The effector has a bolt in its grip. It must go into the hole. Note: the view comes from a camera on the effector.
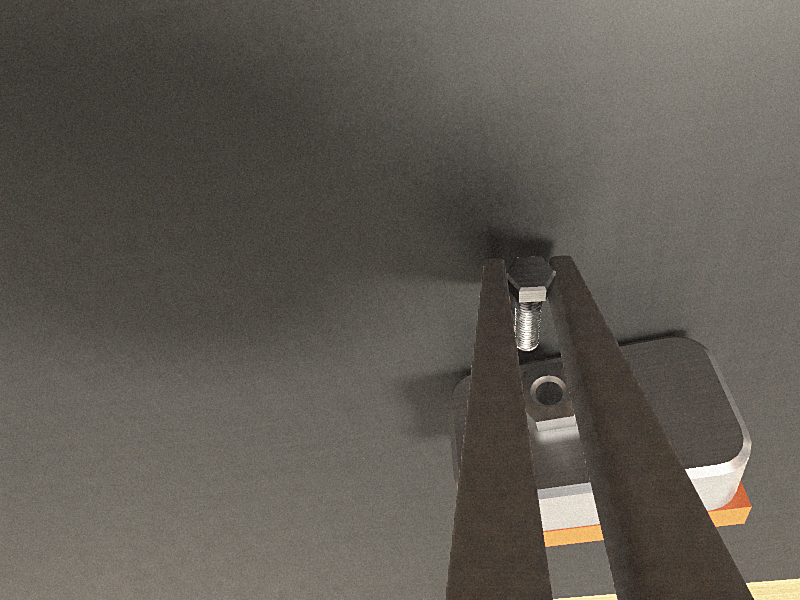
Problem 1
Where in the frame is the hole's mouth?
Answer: (548, 391)
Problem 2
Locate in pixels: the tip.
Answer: (526, 341)
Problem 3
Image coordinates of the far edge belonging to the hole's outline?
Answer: (545, 379)
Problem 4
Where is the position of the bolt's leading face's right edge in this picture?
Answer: (538, 339)
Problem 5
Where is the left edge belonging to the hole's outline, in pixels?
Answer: (534, 393)
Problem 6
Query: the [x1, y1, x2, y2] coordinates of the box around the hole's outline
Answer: [534, 379, 562, 403]
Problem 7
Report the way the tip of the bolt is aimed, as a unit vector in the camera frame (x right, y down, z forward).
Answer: [0.13, 0.61, 0.78]
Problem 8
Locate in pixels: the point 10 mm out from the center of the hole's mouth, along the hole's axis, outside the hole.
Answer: (543, 366)
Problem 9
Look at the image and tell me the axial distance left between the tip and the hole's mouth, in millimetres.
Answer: 12.5 mm
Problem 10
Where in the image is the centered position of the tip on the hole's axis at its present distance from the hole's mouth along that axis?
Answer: (541, 359)
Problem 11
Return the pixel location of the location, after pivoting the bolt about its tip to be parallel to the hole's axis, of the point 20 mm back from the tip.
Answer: (511, 277)
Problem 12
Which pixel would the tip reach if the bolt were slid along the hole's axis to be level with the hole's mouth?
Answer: (534, 373)
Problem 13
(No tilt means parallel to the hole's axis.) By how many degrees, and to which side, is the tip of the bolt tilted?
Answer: 9° to the left
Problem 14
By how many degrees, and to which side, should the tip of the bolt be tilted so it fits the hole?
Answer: 9° to the right
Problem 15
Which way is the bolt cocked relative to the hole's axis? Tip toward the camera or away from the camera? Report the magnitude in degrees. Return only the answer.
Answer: away, 2°
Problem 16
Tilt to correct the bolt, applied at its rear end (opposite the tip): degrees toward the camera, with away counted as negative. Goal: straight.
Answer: -2°
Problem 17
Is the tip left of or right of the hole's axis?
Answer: left
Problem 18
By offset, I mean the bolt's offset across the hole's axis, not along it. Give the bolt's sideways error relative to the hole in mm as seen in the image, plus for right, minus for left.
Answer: -2.1 mm
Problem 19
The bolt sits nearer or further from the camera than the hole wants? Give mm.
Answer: Further, 4.9 mm.
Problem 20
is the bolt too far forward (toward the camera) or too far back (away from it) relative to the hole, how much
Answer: too far back, 4.9 mm
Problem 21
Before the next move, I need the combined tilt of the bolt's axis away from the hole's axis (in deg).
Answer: 10°
